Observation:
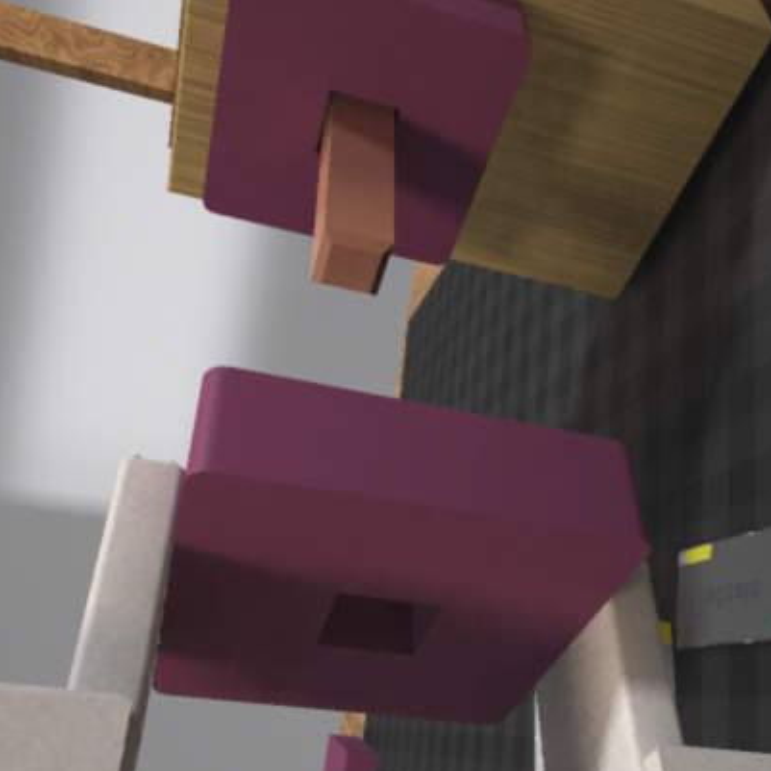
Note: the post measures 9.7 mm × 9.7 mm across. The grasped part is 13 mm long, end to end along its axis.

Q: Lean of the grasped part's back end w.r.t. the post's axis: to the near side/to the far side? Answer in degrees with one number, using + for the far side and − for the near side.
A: 0
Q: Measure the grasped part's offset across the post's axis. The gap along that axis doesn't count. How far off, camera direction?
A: 6.2 mm too far from the camera.
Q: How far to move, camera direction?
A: 6.2 mm toward the camera.
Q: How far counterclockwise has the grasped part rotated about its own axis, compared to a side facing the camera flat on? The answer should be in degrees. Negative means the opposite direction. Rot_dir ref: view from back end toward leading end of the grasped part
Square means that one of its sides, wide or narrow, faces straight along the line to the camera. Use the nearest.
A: -14
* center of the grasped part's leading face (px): (379, 529)
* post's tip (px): (351, 268)
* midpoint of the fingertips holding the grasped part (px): (379, 544)
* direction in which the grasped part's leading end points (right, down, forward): [-0.04, -0.78, 0.62]
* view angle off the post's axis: 39 deg
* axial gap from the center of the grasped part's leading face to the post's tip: 39.6 mm
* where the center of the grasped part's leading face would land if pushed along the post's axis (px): (381, 304)
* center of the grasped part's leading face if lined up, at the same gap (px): (341, 496)
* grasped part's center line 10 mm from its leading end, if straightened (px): (378, 603)
